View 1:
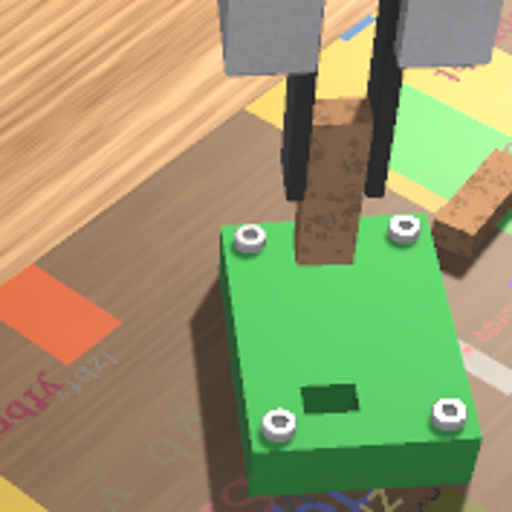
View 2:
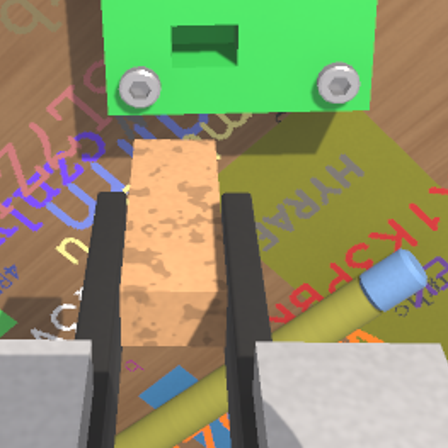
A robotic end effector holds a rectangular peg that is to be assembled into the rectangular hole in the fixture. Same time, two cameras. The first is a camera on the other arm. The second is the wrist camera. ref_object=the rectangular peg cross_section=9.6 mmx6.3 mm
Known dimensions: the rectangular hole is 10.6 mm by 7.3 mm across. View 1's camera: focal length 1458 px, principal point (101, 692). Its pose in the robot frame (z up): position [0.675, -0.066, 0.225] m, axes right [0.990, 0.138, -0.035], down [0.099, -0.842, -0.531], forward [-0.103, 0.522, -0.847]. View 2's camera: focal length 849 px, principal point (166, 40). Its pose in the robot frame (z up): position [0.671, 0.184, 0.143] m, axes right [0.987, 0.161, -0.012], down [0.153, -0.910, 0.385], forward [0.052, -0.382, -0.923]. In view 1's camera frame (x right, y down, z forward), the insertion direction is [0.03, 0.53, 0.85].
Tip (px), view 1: (323, 252)
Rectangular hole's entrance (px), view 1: (330, 398)
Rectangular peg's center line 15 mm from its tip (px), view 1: (331, 179)
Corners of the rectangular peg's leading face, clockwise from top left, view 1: (293, 241), (349, 238), (353, 264), (296, 266)
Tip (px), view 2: (174, 162)
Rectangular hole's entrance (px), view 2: (204, 46)
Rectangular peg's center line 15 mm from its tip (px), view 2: (174, 236)
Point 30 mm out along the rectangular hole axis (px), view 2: (211, 138)
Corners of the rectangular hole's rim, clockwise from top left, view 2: (170, 26), (238, 24), (237, 66), (171, 67)
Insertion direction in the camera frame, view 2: [0.01, -0.39, 0.92]
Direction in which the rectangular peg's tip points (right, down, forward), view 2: [0.01, -0.39, 0.92]
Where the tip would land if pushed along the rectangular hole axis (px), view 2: (175, 46)
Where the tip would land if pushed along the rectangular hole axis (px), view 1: (305, 400)
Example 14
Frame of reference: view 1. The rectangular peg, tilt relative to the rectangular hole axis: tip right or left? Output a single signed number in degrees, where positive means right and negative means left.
0.0
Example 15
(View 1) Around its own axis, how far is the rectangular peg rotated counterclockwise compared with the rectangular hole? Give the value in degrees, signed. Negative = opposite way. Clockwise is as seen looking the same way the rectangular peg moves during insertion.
-1.8
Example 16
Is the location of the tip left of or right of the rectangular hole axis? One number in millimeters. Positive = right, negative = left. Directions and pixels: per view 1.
-4.6
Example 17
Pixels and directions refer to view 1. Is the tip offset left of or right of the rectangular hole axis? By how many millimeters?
4.6 mm left
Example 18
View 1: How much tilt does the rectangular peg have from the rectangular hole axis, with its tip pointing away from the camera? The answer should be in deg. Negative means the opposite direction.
0.0
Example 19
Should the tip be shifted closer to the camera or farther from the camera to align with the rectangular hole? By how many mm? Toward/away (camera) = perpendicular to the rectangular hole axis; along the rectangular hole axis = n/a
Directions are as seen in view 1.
1.0 mm farther
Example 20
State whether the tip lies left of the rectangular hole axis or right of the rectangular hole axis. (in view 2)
Left
